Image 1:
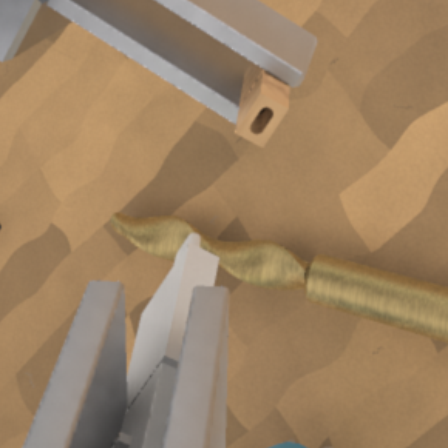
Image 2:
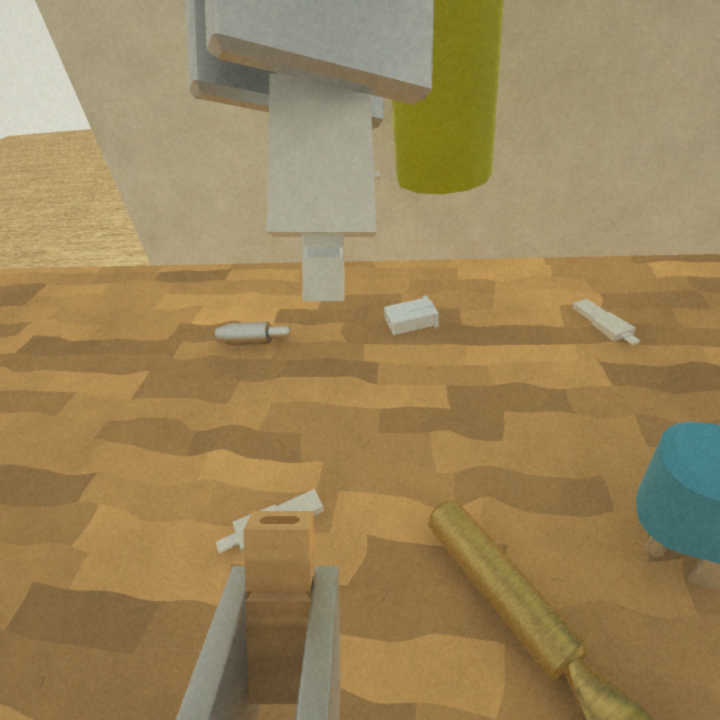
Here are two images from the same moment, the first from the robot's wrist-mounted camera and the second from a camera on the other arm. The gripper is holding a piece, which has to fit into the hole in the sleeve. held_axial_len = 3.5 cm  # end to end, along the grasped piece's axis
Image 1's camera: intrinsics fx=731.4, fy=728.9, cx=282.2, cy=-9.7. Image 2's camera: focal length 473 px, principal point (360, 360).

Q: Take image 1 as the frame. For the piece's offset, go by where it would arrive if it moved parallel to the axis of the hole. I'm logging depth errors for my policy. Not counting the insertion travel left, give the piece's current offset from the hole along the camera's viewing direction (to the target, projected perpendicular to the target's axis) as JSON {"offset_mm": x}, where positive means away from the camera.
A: {"offset_mm": 3.7}
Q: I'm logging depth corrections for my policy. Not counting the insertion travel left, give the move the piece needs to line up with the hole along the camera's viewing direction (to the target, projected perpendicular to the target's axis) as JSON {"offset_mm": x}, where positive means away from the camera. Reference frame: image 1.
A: {"offset_mm": -3.7}
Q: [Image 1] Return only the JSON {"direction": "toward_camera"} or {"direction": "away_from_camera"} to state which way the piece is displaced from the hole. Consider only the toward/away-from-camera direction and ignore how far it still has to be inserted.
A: {"direction": "away_from_camera"}
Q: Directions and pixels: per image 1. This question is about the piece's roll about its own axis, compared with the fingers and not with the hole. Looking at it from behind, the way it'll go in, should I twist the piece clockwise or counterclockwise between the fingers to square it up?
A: counterclockwise
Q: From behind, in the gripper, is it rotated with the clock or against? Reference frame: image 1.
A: with
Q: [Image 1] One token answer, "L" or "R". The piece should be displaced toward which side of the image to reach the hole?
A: R
